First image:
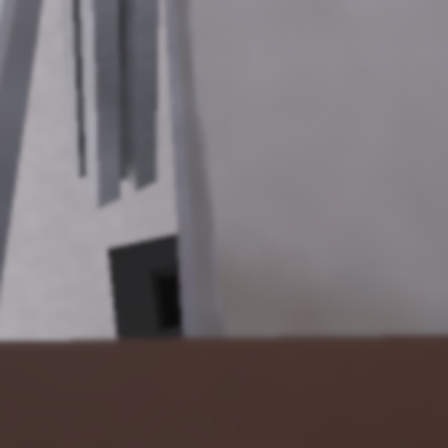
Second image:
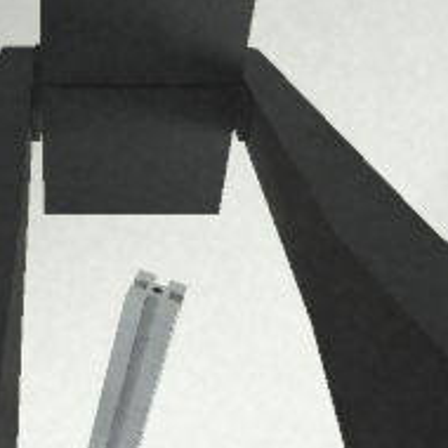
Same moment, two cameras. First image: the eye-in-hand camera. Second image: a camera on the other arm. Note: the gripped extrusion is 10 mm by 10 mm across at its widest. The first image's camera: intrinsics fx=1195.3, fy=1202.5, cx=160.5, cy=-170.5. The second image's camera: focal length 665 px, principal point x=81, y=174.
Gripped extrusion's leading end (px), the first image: x=112, y=172
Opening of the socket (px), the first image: x=191, y=292
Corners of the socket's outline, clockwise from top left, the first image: x=156, y=274, x=216, y=261, x=227, y=311, x=163, y=325
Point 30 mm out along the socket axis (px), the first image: x=161, y=157
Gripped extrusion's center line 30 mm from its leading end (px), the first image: x=109, y=30
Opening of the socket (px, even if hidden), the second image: x=124, y=165
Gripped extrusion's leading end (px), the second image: x=157, y=290
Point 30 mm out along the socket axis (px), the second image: x=115, y=296
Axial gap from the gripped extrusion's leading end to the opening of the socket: 28.8 mm
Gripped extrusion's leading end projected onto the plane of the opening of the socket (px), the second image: x=171, y=164
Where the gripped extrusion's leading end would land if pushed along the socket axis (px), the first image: x=143, y=300

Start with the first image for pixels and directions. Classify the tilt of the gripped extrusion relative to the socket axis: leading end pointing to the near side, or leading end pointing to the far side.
Far side

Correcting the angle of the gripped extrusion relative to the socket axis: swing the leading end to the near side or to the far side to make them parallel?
Near side

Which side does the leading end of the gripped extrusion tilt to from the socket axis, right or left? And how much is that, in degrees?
Left, 9 degrees

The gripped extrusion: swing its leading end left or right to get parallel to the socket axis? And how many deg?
Right, 9 degrees

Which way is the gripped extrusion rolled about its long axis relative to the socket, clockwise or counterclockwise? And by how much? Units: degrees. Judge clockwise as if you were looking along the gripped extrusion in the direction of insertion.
Counterclockwise, 23 degrees

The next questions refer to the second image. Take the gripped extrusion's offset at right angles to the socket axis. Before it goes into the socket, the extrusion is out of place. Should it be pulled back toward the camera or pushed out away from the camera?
Pulled back

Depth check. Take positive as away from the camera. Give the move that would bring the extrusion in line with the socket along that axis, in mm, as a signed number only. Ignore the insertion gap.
-1.6

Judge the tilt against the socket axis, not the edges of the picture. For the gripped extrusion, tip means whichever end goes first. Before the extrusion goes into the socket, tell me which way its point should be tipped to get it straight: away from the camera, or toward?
Toward

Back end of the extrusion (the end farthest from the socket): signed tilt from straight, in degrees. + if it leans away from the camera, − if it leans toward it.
-9°

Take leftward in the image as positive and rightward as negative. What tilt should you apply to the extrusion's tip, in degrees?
8°

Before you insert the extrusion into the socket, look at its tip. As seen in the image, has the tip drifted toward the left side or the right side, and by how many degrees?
The right side, 8 degrees
